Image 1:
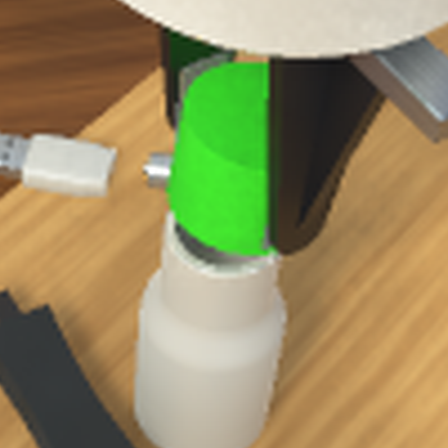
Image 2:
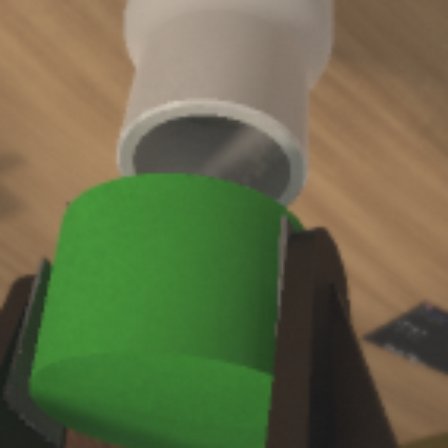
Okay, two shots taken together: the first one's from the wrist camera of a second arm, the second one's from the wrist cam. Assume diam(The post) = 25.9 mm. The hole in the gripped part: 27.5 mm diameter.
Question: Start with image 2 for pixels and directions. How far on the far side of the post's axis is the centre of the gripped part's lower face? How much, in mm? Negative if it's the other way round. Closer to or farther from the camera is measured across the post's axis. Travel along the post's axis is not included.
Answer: 2.2
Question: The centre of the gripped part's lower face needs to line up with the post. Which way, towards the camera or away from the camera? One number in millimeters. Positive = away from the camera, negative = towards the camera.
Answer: -2.2
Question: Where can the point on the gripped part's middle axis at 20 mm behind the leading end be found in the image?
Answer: (173, 381)
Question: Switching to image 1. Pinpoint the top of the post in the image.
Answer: (224, 228)
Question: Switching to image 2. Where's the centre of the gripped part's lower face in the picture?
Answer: (184, 243)
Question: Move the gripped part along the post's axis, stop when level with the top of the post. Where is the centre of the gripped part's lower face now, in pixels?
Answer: (193, 178)
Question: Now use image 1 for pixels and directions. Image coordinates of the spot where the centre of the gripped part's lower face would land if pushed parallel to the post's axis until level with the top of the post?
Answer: (235, 236)
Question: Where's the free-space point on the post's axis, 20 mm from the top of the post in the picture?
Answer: (233, 164)
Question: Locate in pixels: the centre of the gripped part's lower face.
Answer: (241, 199)
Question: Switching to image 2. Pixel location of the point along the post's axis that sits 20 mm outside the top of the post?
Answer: (197, 286)
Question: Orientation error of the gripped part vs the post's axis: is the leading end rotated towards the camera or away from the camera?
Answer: Towards
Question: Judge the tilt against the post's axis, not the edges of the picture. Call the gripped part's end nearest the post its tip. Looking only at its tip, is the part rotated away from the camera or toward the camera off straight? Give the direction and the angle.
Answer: Toward the camera, 5°
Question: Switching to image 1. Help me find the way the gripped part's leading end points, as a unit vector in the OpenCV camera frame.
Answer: [-0.13, 0.67, 0.73]
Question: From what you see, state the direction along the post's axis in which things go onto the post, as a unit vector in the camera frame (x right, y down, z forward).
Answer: [-0.04, 0.64, 0.76]
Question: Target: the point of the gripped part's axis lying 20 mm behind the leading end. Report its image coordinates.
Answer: (259, 129)
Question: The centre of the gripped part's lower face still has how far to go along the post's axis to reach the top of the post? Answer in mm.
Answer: 11.8 mm
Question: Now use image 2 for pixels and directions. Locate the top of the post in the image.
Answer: (211, 170)
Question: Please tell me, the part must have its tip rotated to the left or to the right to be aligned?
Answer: To the right.
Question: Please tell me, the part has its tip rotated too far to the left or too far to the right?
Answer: Too far to the left.
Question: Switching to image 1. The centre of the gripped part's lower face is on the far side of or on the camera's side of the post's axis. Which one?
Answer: Camera's side
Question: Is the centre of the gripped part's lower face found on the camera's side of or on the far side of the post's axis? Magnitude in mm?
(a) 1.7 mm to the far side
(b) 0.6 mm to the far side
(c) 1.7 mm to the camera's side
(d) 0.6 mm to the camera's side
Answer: c
